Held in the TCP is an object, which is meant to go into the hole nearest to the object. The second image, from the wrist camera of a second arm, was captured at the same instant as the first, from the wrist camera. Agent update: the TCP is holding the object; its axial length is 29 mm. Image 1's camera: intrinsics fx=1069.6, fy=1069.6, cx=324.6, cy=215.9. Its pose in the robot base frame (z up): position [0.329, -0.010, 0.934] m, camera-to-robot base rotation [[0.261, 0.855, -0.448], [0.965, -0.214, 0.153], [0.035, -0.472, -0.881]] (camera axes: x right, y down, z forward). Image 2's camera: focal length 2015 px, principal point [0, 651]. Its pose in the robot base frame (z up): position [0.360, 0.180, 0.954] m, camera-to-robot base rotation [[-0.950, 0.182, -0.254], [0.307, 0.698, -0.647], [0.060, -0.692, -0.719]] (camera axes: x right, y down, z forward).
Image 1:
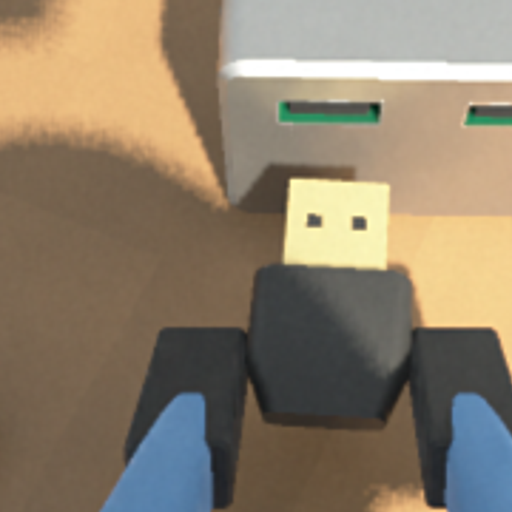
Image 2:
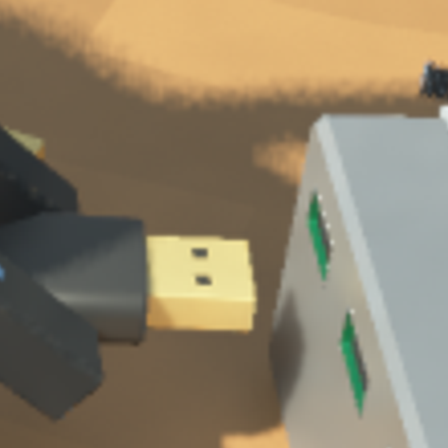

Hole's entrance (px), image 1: [330, 112]
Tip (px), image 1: [339, 189]
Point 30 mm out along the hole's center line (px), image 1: [331, 345]
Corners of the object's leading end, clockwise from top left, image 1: [290, 177], [389, 183], [387, 200], [291, 195]
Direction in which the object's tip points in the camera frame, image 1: [0.07, -0.89, 0.46]
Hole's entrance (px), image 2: [319, 235]
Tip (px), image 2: [249, 285]
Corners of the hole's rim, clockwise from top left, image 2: [314, 186], [332, 249], [324, 285], [307, 221]
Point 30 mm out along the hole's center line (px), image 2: [51, 229]
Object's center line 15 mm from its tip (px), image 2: [117, 279]
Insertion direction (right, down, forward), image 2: [1.00, 0.00, 0.08]
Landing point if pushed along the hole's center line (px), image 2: [311, 286]
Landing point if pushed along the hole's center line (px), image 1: [339, 139]
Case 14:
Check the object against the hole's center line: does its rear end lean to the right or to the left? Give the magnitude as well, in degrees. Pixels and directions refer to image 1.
3.9 degrees left
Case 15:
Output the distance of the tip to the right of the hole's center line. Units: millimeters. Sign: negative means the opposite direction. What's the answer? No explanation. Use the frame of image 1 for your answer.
1.1
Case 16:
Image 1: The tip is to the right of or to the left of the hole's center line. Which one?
Right
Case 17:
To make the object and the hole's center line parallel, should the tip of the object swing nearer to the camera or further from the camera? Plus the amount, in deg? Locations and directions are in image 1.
0.7 degrees further
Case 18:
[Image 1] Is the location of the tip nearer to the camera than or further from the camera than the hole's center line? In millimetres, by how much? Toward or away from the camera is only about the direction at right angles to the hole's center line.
6.1 mm further
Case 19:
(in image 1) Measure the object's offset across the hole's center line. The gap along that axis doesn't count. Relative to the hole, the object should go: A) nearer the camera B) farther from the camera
A
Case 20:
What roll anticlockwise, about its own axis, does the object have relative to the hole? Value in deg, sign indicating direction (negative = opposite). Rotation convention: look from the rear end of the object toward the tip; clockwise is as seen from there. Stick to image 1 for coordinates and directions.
2.0
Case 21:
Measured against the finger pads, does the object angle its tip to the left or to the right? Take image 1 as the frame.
Right
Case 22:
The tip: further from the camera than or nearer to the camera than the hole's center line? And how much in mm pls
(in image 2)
2.3 mm further
